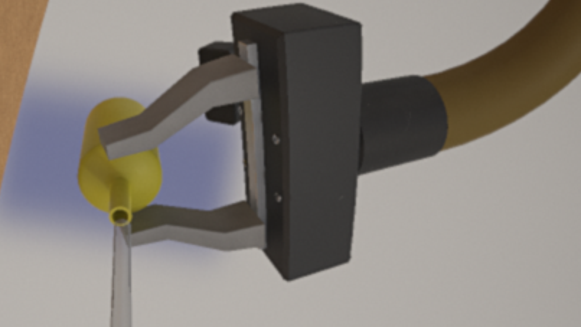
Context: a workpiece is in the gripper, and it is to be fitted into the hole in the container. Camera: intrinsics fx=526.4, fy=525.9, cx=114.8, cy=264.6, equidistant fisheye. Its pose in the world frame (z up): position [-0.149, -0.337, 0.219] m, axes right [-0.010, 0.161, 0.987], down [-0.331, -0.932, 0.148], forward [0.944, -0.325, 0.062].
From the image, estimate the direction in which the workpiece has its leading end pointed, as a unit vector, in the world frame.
[0.96, 0.28, -0.02]
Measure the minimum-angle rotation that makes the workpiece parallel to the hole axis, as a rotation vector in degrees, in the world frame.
[0, 1, 0]
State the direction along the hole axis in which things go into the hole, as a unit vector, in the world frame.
[0.96, 0.28, -0.03]
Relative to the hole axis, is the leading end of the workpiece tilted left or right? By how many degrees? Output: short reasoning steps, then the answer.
Leading end at (122, 226)
50 mm back along its center line: (121, 303)
If it were straight, that would be at (123, 304)
The difference has a component of 1.9 px left
At about 2.99 px/mm, that's 1.9 / 2.99 = 0.6 mm
Its back end leans asin(0.6 / 50) = 1° that way, so its leading end points right
Answer: Right, 1°
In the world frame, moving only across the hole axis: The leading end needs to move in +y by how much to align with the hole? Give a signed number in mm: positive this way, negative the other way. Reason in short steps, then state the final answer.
Move right ≈ -0.8 mm, along [-0.02, 0.17, 0.98]
Move away from the camera ≈ 11.8 mm, along [0.28, -0.94, 0.17]
y: -0.8 × 0.17 + 11.8 × -0.94 = -11.2 mm
Answer: -11.2
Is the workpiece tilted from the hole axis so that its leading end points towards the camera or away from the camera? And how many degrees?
0°
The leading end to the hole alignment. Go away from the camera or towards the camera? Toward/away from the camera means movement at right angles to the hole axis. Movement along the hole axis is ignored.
Away
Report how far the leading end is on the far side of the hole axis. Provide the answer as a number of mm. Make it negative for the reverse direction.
-11.8
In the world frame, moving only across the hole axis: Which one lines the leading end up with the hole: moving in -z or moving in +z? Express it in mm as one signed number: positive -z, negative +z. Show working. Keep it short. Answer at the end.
Move right ≈ -0.8 mm, along [-0.02, 0.17, 0.98]
Move away from the camera ≈ 11.8 mm, along [0.28, -0.94, 0.17]
z: -0.8 × 0.98 + 11.8 × 0.17 = 1.2 mm
Answer: -1.2
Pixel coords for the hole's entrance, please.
(120, 216)
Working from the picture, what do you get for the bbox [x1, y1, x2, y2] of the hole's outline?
[111, 209, 128, 223]
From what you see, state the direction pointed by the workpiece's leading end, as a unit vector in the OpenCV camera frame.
[0.02, -0.58, 0.82]
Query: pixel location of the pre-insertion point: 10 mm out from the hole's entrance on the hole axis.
(120, 227)
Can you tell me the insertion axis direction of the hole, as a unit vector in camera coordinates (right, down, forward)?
[0.00, -0.58, 0.81]
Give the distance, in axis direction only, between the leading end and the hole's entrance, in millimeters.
27.8 mm
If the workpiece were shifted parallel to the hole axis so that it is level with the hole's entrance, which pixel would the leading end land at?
(121, 194)
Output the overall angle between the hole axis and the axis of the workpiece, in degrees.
1°
